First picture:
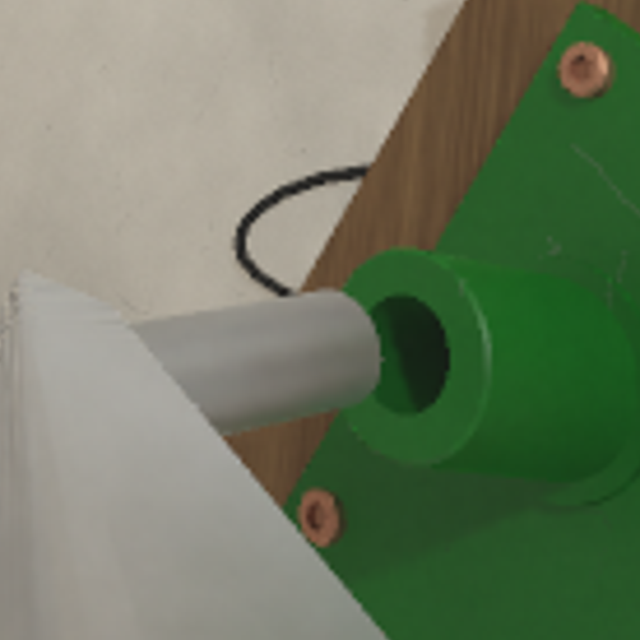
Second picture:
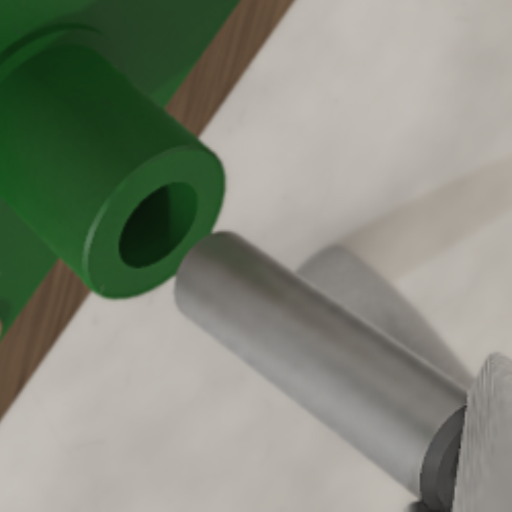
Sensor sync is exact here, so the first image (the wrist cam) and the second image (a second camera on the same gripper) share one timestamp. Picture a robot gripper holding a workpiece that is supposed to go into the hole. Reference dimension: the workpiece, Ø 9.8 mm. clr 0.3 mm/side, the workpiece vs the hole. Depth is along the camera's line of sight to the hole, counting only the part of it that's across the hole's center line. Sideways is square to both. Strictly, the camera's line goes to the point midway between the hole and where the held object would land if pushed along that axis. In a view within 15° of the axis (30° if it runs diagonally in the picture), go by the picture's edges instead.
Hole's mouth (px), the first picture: (403, 354)
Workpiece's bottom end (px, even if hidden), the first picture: (342, 345)
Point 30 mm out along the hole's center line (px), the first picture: (168, 318)
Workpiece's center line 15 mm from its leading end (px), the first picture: (234, 368)
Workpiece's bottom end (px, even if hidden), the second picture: (207, 271)
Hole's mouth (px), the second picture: (159, 225)
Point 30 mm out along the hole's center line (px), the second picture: (348, 402)
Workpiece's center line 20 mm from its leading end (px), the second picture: (331, 361)
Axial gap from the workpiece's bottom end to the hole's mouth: 8.6 mm
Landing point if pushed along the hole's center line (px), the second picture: (157, 224)
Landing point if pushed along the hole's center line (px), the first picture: (404, 355)
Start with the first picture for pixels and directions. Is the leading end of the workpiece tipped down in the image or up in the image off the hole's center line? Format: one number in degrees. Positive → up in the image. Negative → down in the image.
12
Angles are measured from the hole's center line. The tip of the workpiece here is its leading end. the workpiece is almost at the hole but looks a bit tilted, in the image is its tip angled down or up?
its tip is angled up.
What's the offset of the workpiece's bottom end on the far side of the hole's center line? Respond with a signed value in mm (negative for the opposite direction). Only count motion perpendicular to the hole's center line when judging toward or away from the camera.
-0.2
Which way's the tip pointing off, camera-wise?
Away from the camera.
